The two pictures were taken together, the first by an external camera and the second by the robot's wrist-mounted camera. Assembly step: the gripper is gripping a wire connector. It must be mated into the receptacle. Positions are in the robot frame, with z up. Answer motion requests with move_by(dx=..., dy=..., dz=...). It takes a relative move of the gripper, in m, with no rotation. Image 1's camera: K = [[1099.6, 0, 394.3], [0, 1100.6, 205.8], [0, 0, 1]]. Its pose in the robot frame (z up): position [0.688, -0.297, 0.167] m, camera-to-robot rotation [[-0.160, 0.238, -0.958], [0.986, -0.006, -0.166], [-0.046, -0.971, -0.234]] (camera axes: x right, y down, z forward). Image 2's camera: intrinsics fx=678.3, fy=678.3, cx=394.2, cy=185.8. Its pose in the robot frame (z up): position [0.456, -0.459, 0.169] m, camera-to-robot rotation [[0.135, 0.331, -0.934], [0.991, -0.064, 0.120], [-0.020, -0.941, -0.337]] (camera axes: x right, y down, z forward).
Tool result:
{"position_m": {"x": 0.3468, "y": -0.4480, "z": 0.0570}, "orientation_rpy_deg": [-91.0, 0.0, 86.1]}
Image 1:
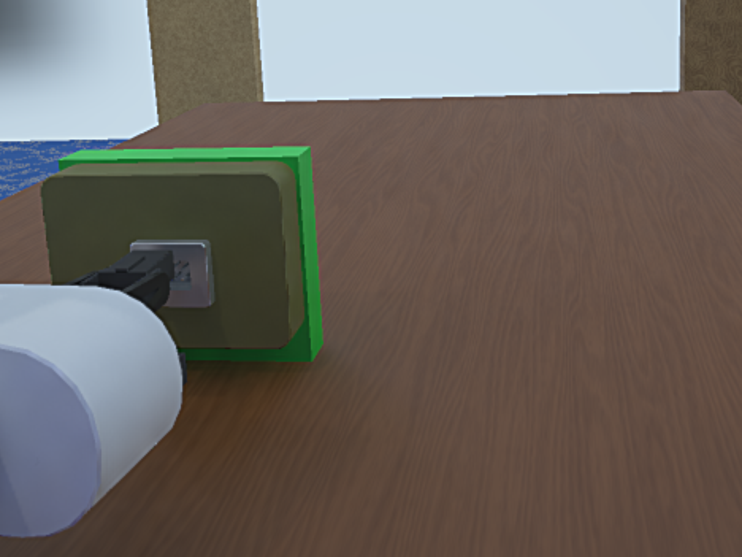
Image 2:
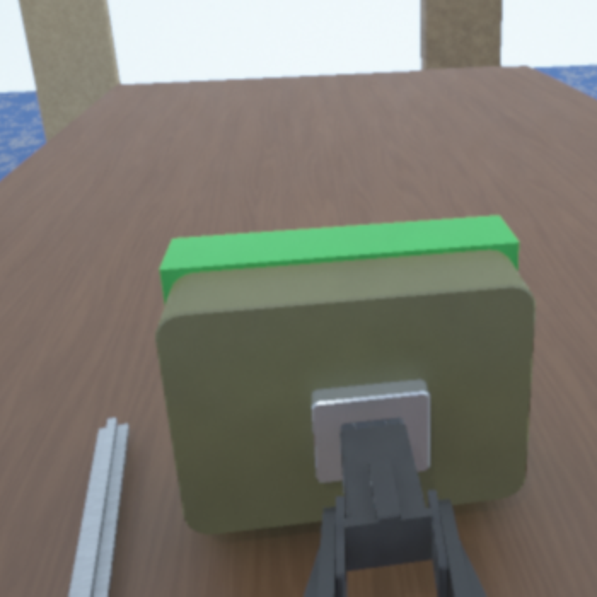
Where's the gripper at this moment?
{"x": 0.3468, "y": -0.4480, "z": 0.0570}
